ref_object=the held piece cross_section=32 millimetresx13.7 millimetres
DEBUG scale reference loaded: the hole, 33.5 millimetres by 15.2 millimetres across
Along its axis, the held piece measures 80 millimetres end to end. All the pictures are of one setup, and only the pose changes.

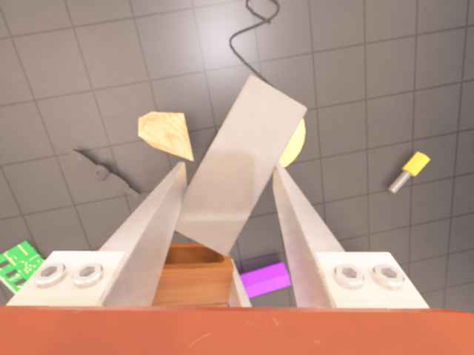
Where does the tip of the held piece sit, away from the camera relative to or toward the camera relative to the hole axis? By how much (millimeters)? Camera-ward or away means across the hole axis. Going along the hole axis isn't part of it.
Toward, 10 mm

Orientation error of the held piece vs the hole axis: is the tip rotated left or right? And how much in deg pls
Left, 23°

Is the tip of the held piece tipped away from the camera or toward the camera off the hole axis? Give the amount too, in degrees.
Toward, 18°

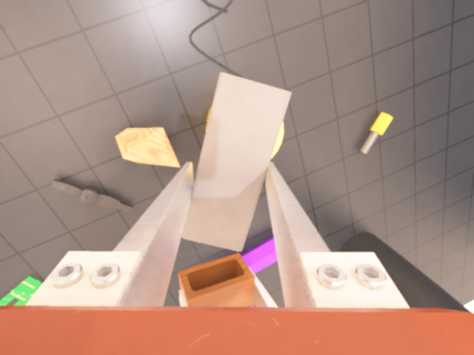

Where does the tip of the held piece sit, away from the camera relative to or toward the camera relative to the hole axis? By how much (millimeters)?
Toward, 7 mm

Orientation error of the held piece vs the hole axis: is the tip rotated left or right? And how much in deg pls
Left, 16°

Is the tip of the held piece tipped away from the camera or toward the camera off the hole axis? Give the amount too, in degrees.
Toward, 9°

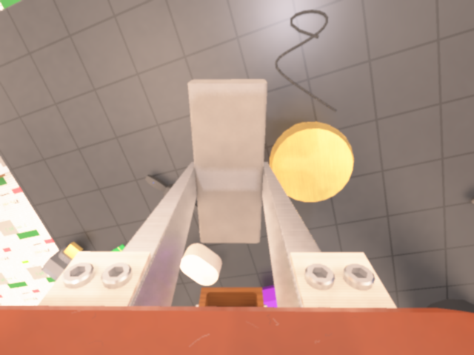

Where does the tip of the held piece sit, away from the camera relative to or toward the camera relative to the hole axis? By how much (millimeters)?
0 mm

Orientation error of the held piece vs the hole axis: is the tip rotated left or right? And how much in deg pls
0°

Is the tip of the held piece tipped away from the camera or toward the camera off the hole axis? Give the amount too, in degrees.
0°

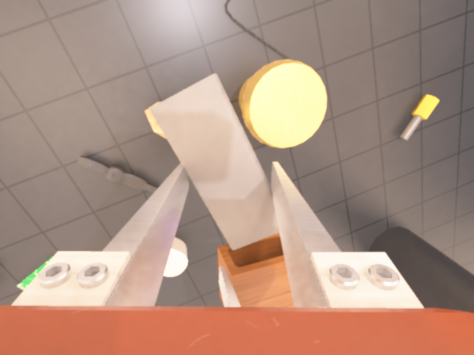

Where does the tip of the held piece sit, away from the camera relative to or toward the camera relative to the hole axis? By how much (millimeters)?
Away, 2 mm

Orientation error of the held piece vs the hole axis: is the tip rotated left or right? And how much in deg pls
Right, 26°

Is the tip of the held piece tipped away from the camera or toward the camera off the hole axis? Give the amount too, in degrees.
Toward, 3°

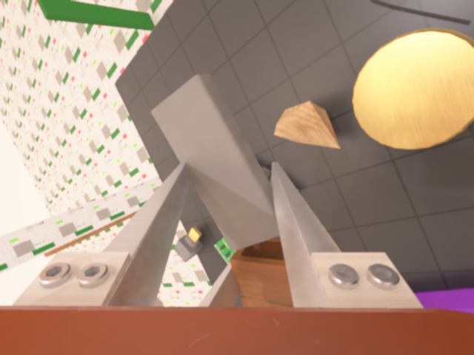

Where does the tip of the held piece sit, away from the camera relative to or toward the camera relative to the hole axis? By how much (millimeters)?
Toward, 2 mm

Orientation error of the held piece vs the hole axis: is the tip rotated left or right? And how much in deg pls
Right, 15°

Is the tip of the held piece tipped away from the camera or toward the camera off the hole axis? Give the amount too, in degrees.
Toward, 11°

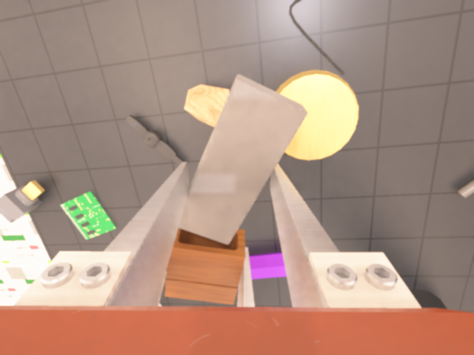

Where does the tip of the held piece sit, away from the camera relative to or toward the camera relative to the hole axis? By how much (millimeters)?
Away, 1 mm

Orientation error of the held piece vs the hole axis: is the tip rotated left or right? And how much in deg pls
Left, 15°

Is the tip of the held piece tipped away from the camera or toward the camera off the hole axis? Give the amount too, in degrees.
Away, 3°

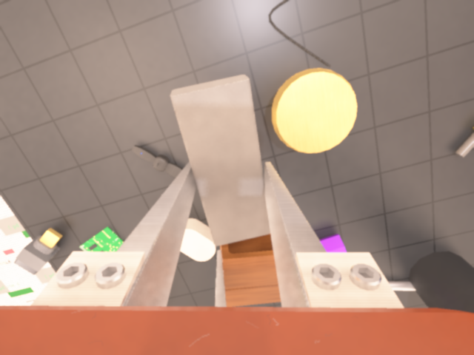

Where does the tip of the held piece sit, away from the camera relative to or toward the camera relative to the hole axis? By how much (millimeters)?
Toward, 7 mm

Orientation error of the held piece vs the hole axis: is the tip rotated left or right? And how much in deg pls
Right, 10°

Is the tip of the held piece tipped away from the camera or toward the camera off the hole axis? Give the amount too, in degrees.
Away, 4°

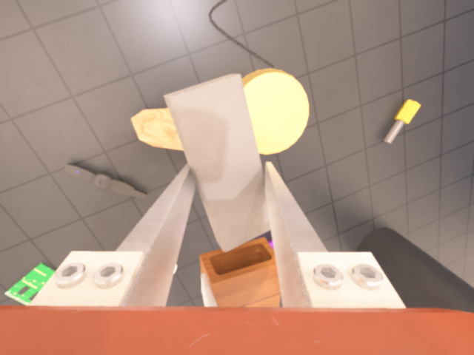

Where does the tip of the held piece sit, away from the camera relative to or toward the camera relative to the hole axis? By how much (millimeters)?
Away, 5 mm

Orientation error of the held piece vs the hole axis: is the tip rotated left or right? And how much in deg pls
Right, 14°

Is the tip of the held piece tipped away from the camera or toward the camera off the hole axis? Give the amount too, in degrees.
Away, 1°
